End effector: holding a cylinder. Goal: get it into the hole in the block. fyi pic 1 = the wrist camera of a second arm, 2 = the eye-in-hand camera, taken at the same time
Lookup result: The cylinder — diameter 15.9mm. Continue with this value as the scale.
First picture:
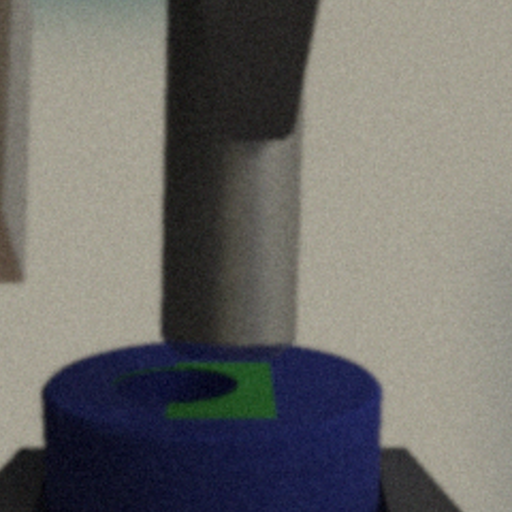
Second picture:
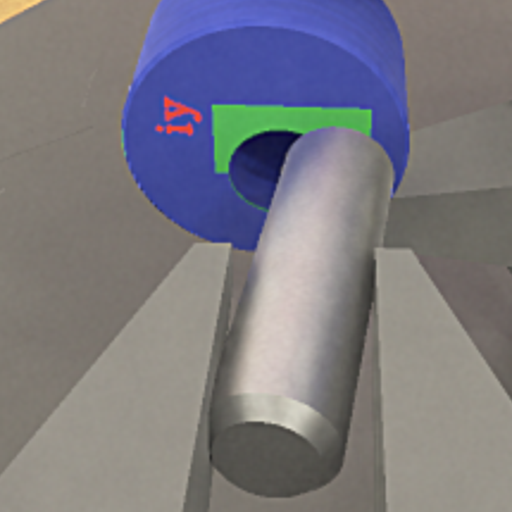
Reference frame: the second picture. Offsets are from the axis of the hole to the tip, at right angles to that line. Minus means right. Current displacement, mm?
-9.0 mm

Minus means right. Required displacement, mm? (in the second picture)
9.0 mm

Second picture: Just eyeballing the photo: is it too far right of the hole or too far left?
It's too far right.

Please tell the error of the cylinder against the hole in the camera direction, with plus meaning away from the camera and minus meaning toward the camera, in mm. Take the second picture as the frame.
-7.0 mm

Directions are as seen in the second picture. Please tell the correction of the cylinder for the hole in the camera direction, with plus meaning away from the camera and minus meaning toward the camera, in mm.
+7.0 mm

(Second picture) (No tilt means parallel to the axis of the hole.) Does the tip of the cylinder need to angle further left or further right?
Further left
